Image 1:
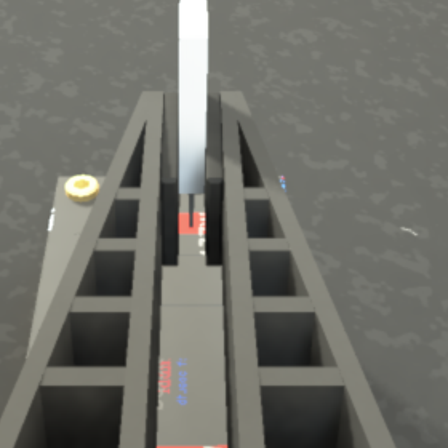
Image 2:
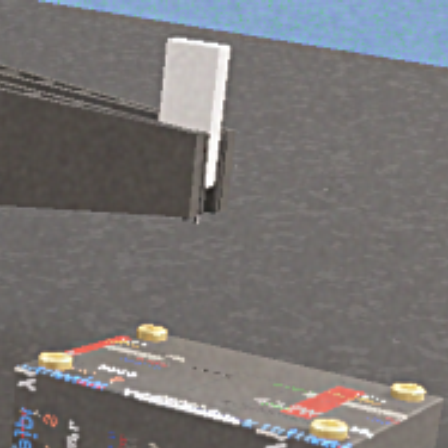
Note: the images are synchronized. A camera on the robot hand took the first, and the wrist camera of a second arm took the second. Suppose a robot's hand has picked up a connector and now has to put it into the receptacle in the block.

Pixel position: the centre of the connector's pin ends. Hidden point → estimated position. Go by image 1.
[191, 210]

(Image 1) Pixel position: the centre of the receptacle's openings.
[150, 322]

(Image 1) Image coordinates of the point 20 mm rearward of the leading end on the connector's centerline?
[192, 95]

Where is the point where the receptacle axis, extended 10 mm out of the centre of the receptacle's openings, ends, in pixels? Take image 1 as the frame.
[148, 279]

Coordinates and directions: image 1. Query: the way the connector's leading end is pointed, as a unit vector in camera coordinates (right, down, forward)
[-0.01, 0.84, 0.55]

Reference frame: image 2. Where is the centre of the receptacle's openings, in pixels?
[210, 371]

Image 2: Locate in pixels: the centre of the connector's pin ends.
[179, 218]

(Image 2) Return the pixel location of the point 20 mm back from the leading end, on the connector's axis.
[190, 111]

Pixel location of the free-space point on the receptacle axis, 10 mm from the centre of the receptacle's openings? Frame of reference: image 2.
[215, 322]

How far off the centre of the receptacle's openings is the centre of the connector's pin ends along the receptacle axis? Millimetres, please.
30.1 mm

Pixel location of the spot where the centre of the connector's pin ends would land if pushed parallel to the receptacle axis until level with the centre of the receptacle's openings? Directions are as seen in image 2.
[164, 371]

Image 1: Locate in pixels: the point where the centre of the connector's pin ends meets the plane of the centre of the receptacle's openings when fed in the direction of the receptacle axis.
[191, 350]

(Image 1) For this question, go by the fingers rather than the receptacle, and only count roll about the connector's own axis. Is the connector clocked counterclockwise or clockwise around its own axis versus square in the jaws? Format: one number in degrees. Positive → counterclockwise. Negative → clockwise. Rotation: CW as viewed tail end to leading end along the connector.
0.0

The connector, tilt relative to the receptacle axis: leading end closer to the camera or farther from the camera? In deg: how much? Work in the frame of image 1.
1.4° closer

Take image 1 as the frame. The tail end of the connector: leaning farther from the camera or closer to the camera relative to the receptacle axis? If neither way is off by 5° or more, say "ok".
ok

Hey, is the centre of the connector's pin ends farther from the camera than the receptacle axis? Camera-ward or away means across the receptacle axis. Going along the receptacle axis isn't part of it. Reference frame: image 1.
no

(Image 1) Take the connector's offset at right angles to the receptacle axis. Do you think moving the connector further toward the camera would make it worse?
Yes

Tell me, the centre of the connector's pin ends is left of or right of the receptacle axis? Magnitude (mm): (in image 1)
6.9 mm right

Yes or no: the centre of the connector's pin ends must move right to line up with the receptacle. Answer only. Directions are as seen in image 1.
no

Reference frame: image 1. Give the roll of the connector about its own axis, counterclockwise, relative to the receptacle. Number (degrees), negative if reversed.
-0.3

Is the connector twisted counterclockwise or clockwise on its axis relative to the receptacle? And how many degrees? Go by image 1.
0.3° clockwise
